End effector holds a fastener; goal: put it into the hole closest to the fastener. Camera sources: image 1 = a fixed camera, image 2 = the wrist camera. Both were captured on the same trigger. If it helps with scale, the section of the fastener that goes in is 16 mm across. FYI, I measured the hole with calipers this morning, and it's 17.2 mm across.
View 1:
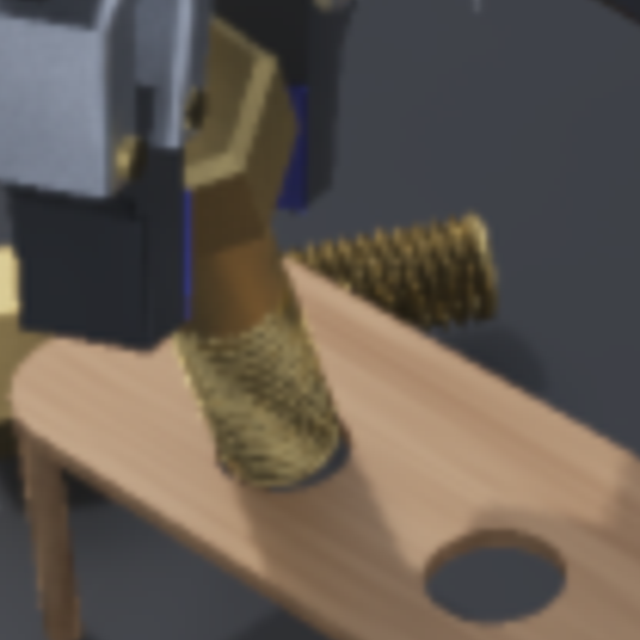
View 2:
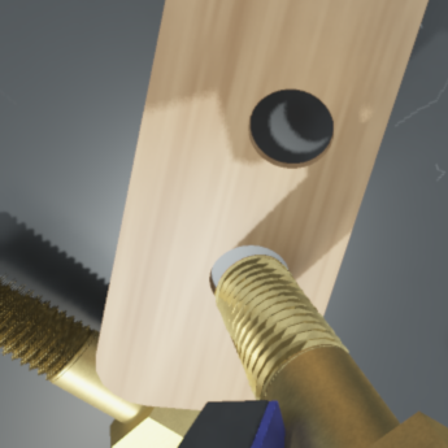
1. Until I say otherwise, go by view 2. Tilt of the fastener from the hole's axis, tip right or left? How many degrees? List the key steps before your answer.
Tip at (252, 286)
30 mm back along its center line: (300, 369)
If it were straight, that would be at (230, 397)
The difference has a component of 63.8 px right
At about 6.25 px/mm, that's 63.8 / 6.25 = 10.2 mm
Its tail end leans asin(10.2 / 30) = 20° that way, so its tip points left
=> left, 20 degrees
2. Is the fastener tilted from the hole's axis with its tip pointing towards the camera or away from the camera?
away
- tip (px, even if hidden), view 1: (278, 433)
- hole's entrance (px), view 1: (283, 447)
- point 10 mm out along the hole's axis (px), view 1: (277, 383)
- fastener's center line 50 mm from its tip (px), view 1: (194, 214)
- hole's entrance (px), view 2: (250, 279)
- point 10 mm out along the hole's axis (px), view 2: (244, 307)
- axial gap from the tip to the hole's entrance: 2.8 mm
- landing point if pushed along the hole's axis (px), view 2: (254, 278)
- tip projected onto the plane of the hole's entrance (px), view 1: (280, 451)
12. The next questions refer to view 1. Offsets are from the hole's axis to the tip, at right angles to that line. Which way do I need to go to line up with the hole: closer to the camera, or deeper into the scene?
Deeper into the scene.
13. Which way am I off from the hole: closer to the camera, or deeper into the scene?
Closer to the camera.
